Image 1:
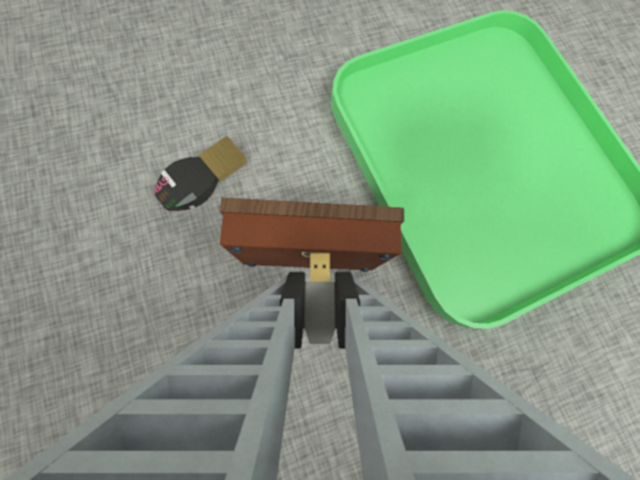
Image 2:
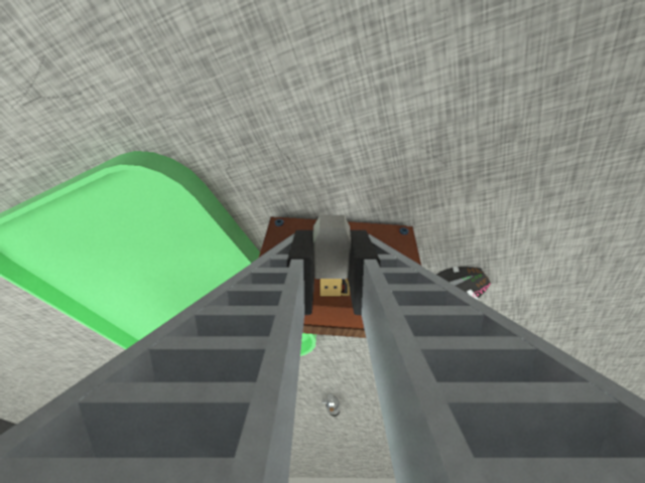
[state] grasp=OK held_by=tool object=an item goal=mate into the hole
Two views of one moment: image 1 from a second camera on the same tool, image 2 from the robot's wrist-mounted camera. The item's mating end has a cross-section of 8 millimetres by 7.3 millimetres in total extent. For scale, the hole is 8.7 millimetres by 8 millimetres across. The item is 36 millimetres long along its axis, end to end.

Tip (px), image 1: (320, 254)
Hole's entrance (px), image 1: (313, 254)
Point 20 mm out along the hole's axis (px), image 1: (311, 301)
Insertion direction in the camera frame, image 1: [0.04, -0.97, 0.23]
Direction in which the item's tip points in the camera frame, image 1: [0.00, -0.97, 0.24]
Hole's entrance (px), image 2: (337, 285)
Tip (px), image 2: (330, 288)
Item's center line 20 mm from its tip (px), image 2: (331, 254)
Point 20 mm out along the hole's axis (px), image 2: (340, 251)
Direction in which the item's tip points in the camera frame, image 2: [0.00, 0.72, 0.69]
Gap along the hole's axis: 0 mm
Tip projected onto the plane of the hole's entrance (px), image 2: (330, 289)
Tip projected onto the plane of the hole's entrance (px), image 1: (320, 253)
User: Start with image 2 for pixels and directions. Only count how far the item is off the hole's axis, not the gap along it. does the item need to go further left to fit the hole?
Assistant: no
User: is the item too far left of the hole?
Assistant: yes
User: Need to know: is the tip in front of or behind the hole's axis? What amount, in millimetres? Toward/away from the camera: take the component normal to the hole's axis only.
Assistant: 2 mm in front
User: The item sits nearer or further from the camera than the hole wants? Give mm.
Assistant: Nearer, 2 mm.
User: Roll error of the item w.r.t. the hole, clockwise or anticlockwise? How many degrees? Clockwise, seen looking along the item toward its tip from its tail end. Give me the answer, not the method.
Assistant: 4° anticlockwise
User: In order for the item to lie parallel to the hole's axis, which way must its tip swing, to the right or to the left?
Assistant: Left
